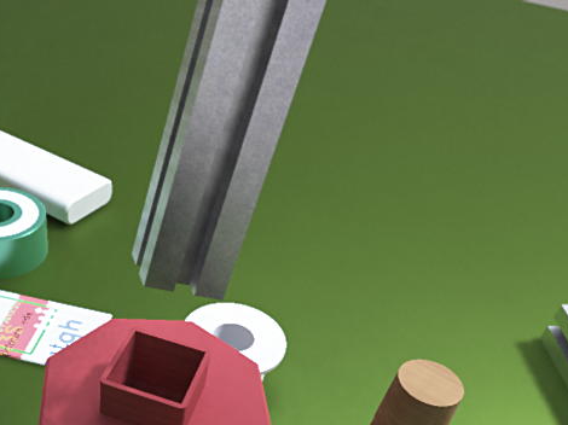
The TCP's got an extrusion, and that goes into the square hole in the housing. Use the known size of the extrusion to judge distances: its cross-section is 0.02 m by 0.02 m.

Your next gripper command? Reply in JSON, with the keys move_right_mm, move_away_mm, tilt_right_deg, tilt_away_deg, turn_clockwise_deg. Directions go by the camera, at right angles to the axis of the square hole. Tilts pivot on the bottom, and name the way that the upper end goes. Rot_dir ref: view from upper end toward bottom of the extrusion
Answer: {"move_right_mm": -2.3, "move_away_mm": -3.0, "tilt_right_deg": -10, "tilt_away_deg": -16, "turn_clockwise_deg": 28}

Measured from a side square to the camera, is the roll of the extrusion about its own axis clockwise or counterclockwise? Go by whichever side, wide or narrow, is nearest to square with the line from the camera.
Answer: counterclockwise

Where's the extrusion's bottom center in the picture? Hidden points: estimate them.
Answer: (175, 276)

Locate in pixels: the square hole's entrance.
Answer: (157, 365)

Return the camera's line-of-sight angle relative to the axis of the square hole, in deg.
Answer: 45.2

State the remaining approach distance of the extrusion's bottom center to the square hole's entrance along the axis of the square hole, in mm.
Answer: 29.0 mm

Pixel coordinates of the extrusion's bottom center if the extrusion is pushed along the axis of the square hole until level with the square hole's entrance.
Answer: (166, 358)

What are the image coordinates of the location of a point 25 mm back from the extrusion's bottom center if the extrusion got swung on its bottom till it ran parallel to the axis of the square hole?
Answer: (185, 186)

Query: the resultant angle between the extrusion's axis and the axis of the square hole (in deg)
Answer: 18.6
